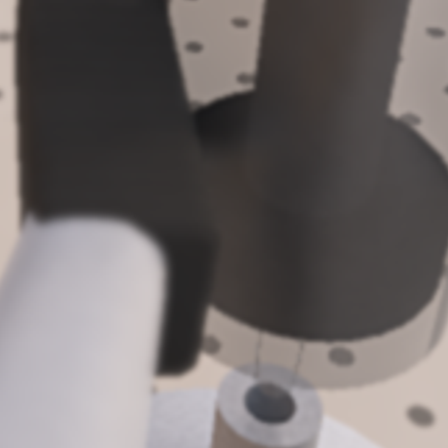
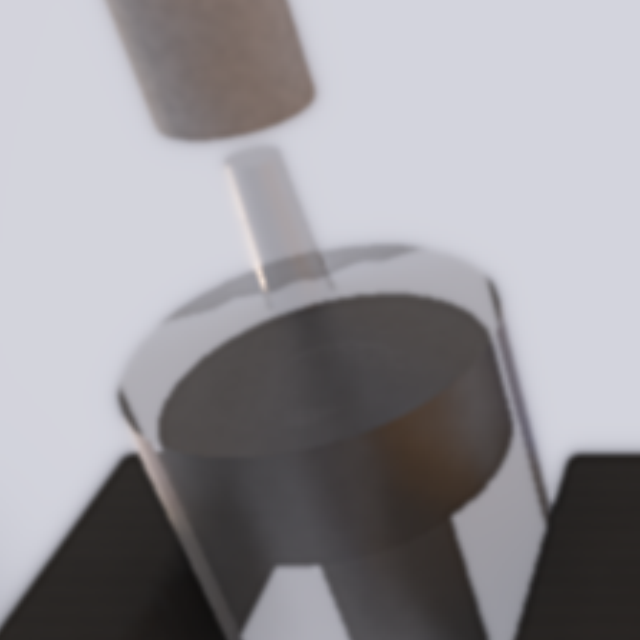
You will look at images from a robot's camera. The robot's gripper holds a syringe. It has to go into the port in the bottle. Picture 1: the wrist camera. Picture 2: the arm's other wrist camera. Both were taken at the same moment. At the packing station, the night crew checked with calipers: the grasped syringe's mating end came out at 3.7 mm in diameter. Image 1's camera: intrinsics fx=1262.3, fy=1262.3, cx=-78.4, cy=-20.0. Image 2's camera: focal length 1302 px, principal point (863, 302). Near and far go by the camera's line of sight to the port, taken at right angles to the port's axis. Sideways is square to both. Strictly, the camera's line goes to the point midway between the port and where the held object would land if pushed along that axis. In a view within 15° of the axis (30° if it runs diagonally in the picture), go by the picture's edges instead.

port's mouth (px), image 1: (269, 403)
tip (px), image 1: (274, 381)
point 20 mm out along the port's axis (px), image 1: (299, 218)
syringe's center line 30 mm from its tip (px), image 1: (323, 77)
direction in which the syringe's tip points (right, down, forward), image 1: [0.04, 0.84, 0.54]
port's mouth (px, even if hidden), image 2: (236, 107)
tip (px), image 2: (251, 155)
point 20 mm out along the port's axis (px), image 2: (339, 399)
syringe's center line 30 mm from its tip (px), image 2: (389, 549)
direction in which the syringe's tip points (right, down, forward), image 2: [-0.05, -0.83, -0.56]
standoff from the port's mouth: 2.8 mm
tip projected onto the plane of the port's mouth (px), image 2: (235, 108)
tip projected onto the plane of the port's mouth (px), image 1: (270, 405)

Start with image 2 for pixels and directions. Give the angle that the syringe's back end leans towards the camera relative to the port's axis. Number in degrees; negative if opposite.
0.0
